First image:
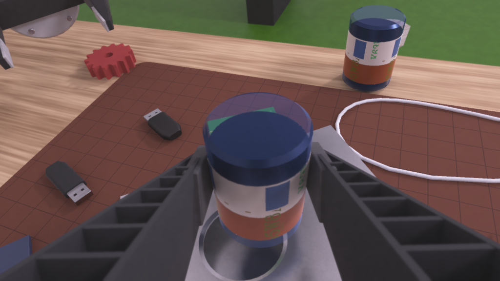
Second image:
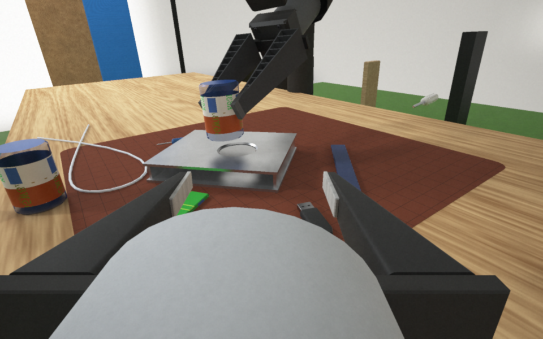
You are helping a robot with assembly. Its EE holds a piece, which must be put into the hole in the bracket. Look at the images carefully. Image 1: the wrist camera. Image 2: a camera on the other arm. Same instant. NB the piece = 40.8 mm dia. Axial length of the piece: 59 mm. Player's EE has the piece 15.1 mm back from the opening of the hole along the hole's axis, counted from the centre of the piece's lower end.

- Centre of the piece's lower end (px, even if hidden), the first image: [260, 211]
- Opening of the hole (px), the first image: [242, 238]
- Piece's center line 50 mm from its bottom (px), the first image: [258, 139]
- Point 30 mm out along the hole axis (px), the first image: [236, 205]
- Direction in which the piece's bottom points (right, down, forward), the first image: [0.04, 0.71, 0.71]
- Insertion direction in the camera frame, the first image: [0.08, 0.70, 0.71]
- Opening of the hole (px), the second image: [237, 149]
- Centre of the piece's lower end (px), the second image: [225, 136]
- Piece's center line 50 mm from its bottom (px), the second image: [219, 90]
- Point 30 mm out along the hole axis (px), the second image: [235, 123]
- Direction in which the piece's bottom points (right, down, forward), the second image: [0.07, 0.92, 0.39]
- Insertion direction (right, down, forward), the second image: [0.04, 0.91, 0.41]
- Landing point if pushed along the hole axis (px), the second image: [227, 149]
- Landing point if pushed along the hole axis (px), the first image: [262, 226]
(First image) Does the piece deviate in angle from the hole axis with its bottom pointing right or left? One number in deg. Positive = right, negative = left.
-2
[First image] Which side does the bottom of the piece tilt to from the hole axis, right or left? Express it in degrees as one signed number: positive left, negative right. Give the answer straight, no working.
2
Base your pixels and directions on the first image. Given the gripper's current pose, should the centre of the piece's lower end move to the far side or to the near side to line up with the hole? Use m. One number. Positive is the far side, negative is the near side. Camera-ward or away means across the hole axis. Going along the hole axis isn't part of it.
-0.0049
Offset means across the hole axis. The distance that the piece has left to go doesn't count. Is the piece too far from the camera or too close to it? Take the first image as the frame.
Too far from the camera, by 4.9 mm.
